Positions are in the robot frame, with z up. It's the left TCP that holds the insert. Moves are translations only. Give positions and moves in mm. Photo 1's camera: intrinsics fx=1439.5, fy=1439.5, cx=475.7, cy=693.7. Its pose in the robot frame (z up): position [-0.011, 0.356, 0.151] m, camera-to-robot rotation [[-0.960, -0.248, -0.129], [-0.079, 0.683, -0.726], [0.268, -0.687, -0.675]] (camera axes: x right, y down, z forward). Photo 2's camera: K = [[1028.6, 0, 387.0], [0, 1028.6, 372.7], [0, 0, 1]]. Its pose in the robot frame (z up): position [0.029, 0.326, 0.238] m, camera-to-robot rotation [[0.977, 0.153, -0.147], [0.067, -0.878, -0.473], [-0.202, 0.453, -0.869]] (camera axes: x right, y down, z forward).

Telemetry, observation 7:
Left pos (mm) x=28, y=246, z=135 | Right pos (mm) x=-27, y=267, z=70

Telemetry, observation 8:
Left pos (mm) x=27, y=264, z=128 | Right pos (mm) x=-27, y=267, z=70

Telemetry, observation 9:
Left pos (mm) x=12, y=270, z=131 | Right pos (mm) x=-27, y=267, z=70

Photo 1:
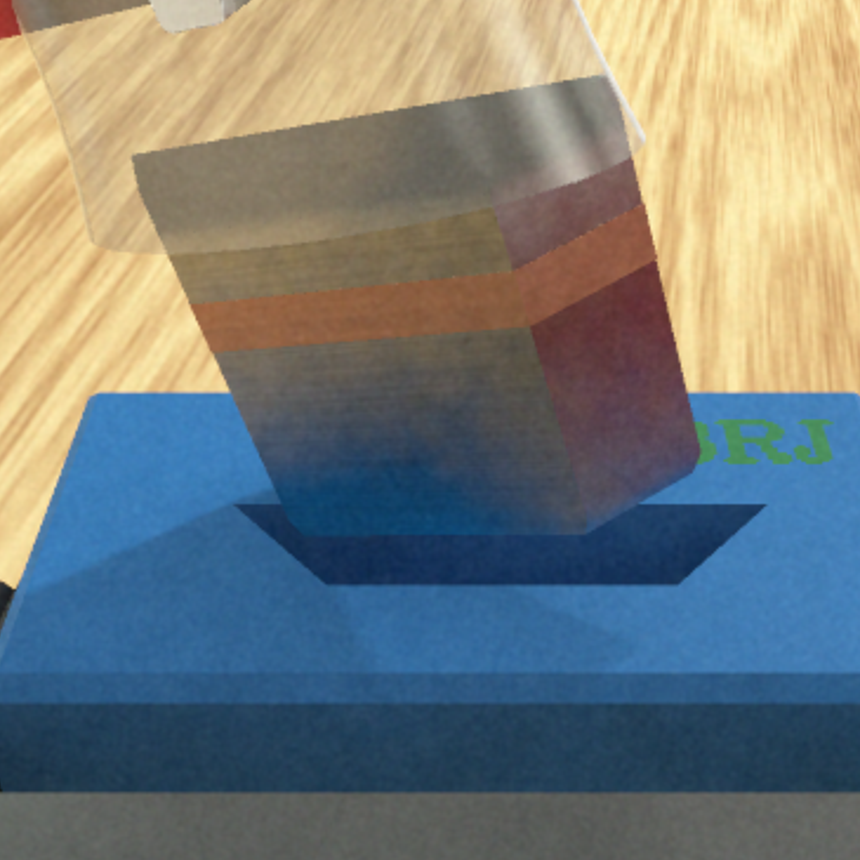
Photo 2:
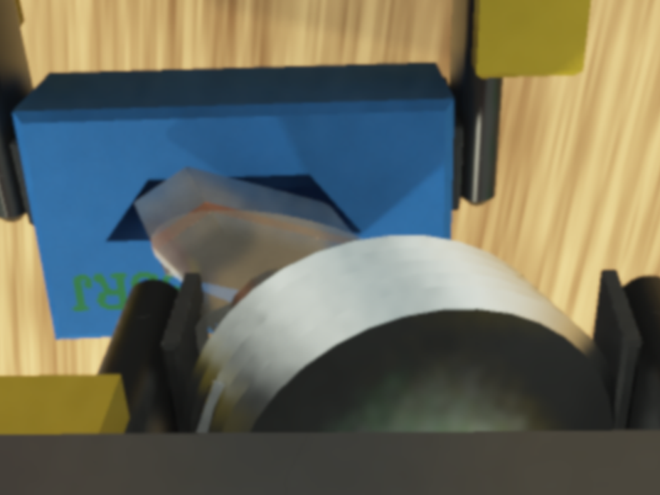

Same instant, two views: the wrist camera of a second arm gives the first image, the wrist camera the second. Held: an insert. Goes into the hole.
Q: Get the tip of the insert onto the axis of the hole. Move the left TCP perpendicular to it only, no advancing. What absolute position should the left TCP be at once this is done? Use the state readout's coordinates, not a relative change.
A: x=9, y=268, z=132
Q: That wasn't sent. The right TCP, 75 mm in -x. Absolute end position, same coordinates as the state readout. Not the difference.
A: x=-102, y=267, z=70
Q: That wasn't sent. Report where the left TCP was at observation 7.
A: x=28, y=246, z=135
